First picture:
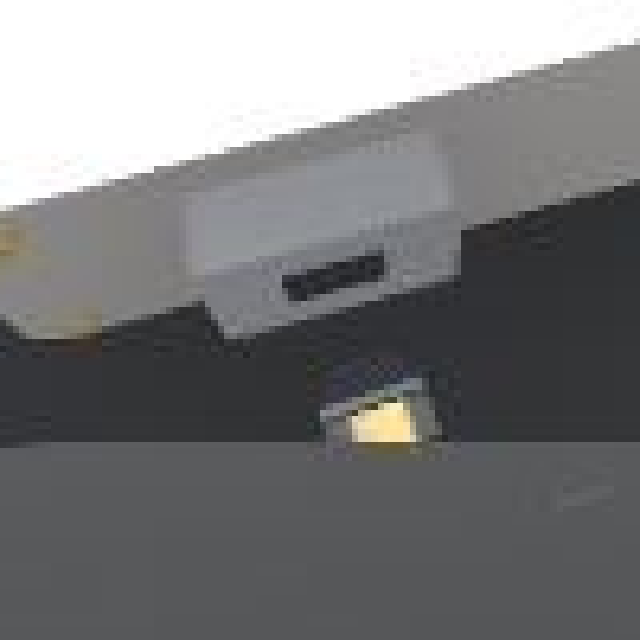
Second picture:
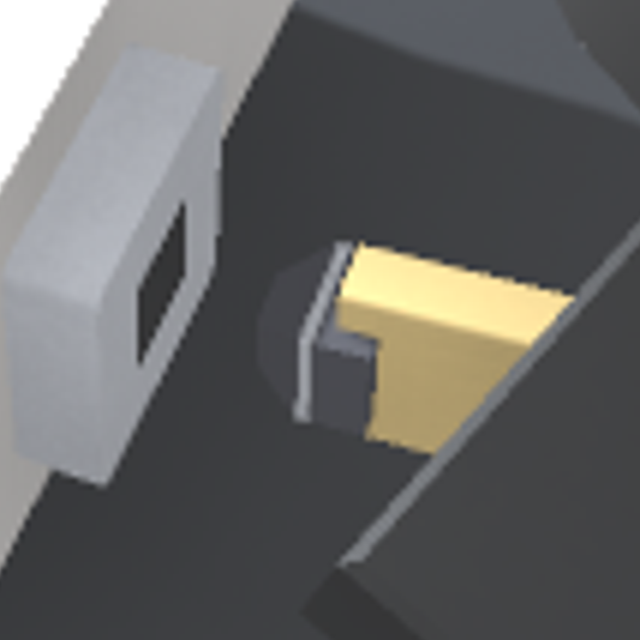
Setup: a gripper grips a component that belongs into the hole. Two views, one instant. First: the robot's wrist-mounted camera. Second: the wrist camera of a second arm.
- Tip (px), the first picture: [360, 364]
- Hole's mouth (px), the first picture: [335, 277]
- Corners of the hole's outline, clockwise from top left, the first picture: [279, 278], [384, 249], [388, 277], [290, 304]
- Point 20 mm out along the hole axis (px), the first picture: [397, 498]
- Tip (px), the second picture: [266, 318]
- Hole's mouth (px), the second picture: [161, 284]
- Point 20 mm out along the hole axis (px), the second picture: [427, 371]
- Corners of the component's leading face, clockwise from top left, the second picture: [276, 274], [276, 314], [256, 362], [256, 322]
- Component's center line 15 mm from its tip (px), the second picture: [472, 371]
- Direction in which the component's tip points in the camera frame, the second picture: [-0.93, -0.28, 0.25]
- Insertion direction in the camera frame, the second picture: [-0.91, -0.34, 0.22]
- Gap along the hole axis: 0.8 cm
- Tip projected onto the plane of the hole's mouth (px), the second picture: [161, 284]
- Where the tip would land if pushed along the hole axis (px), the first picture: [335, 277]
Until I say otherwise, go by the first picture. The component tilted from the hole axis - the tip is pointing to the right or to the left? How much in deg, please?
Left, 2.4°
